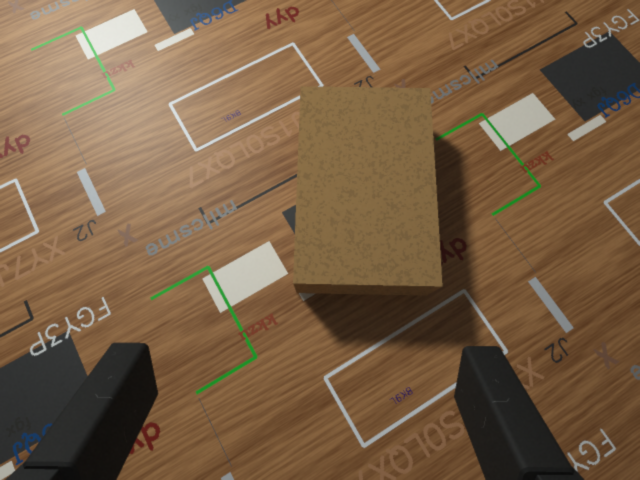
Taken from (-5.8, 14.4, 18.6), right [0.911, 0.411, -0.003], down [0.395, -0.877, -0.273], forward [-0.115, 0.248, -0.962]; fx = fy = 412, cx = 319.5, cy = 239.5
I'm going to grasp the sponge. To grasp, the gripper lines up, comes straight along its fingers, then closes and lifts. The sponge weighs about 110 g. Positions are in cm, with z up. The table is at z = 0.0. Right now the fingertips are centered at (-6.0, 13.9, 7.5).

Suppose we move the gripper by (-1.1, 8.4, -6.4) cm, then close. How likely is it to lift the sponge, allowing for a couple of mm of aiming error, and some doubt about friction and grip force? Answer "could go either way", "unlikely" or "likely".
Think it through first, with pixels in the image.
Open fingertips: (280, 181) and (450, 182)
Their height above the table: 1.1 cm
Way in: clear.
The fingers overlap it by 2.5 cm from their tips.
Width at the pads: 5.8 cm
Once gripped, the pads press on it head-on.
Weight: about 110 g
Center of mass: (363, 190)
The pads can hold that.
Answer: likely

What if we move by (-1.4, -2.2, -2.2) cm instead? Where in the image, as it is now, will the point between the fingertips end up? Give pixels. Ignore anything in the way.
(234, 418)

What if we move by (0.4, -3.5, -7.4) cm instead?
(286, 451)

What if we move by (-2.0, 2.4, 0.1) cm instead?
(276, 255)

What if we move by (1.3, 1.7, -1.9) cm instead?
(368, 332)
